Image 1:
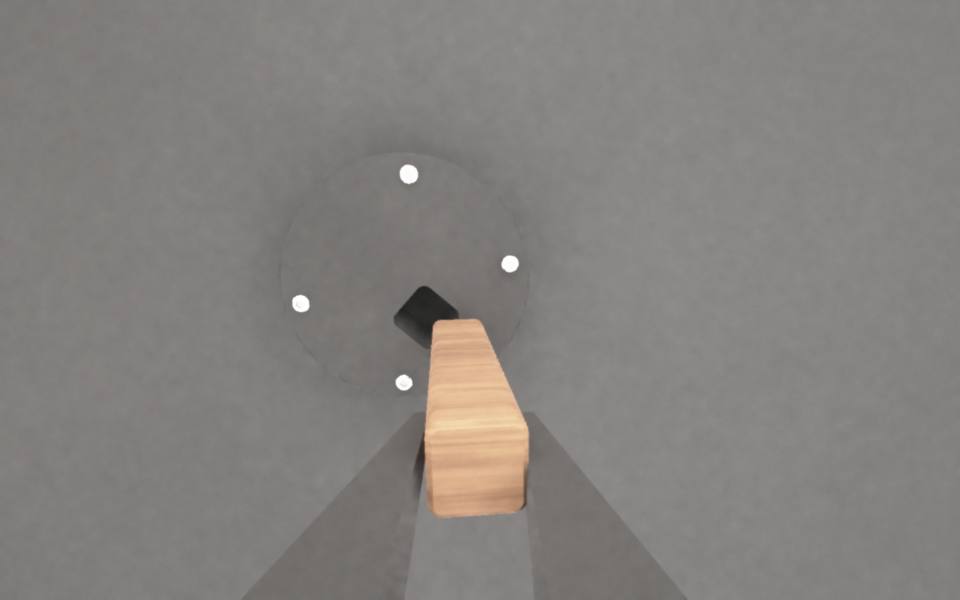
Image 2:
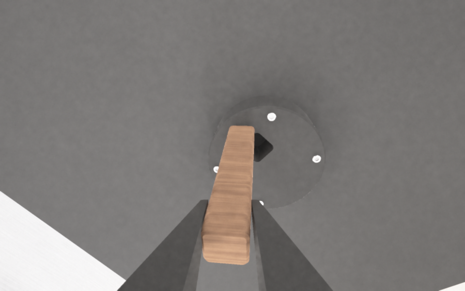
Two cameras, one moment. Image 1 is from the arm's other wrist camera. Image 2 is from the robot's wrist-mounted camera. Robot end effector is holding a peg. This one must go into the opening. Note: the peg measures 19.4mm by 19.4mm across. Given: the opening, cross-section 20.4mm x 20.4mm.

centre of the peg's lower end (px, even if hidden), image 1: (458, 343)
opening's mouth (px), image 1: (426, 317)
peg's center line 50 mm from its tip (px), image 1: (464, 384)
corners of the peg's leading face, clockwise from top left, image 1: (436, 322), (479, 321), (479, 362), (437, 364)
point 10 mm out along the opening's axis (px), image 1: (425, 325)
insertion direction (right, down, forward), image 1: [-0.08, -0.23, 0.97]
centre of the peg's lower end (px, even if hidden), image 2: (241, 136)
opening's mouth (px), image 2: (257, 147)
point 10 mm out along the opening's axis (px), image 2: (257, 153)
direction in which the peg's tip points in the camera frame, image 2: [0.10, -0.49, 0.87]
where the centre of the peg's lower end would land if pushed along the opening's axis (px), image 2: (242, 135)
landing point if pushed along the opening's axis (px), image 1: (458, 341)
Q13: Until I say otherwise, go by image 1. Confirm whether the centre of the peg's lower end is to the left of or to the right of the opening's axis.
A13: right
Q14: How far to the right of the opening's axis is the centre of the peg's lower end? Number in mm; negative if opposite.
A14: +12.5
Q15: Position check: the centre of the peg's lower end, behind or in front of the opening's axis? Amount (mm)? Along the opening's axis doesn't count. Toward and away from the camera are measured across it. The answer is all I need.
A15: behind, 9.9 mm
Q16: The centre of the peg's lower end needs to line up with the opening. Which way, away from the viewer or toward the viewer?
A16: toward
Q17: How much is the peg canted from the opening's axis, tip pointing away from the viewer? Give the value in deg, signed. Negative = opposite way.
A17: +5
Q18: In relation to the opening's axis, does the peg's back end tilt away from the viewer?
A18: no
